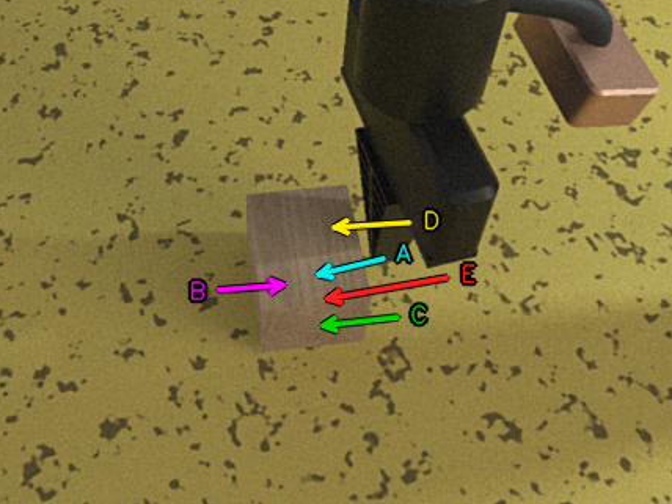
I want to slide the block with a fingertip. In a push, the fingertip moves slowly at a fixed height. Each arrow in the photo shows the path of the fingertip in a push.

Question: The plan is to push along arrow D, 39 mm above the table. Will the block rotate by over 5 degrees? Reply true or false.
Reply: true

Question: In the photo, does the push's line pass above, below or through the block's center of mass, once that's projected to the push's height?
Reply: Above it

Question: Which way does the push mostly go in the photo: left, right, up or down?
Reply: left

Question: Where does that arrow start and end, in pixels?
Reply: From (409, 222) to (334, 227)
